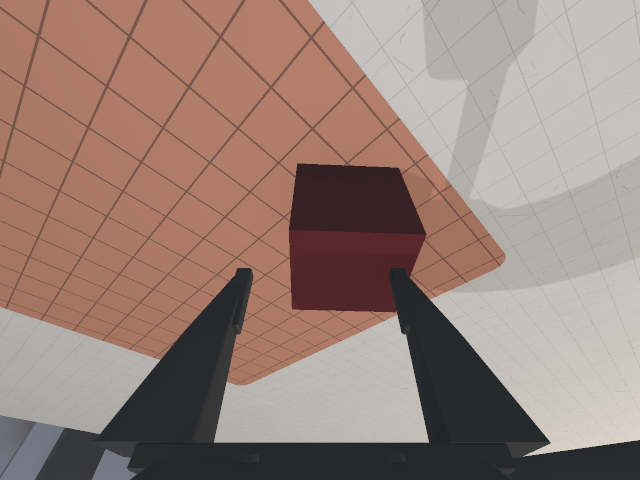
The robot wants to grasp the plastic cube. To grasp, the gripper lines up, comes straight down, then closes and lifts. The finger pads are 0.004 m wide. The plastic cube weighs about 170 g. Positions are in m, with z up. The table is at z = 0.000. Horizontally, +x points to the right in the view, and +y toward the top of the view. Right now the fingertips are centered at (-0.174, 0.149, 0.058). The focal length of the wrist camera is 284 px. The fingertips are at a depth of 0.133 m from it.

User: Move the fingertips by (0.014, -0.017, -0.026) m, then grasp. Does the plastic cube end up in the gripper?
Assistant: Yes.
